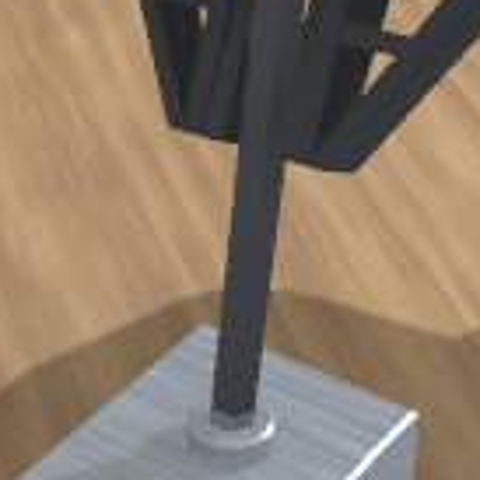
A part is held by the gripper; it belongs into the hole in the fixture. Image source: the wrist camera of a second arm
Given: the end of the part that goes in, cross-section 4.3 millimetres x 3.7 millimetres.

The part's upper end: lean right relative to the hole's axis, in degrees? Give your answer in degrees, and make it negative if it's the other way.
5
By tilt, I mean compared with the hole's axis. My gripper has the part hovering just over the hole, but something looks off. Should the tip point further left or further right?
Further right.
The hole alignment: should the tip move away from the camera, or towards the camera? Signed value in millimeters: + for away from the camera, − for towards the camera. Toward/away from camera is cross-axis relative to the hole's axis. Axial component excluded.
-0.1
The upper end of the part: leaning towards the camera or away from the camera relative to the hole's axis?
away
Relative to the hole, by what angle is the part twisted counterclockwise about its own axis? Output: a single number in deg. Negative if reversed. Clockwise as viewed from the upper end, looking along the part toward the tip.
6
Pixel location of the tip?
(232, 404)
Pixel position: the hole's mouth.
(231, 416)
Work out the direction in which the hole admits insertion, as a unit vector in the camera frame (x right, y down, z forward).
[0.02, 0.82, 0.58]
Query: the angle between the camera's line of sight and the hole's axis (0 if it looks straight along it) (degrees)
51°
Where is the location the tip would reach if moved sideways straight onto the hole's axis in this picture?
(231, 405)
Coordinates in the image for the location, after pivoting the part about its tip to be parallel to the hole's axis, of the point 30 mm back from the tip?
(235, 108)
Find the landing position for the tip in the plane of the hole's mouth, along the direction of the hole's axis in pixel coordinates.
(232, 416)
